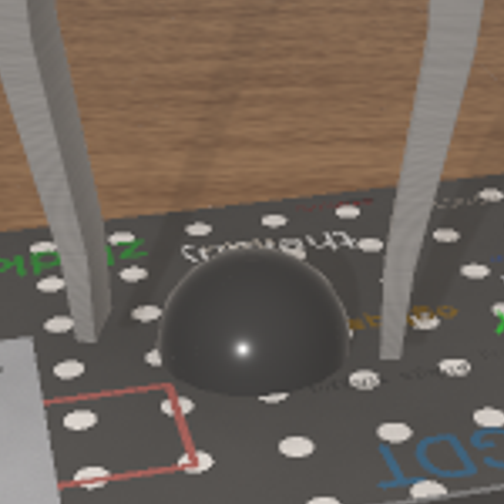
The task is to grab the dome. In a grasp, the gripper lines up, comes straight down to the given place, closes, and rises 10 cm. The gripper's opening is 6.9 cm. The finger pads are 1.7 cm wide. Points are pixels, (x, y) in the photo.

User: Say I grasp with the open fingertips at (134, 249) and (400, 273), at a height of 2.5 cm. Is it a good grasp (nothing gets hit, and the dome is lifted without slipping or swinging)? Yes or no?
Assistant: No
